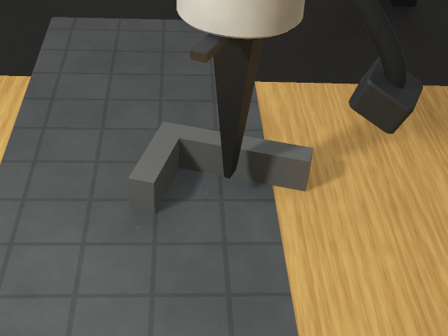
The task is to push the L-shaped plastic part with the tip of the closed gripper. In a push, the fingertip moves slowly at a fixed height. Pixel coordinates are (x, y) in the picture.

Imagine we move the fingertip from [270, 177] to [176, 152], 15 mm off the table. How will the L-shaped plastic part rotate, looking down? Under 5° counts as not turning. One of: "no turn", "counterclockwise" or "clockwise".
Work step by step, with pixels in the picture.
In the picture, it goes mostly left.
The center of mass is at [207, 161].
The push's line passes through the center of mass.
Pushing left, through the center of mass, slides it with almost no turn.
Answer: no turn
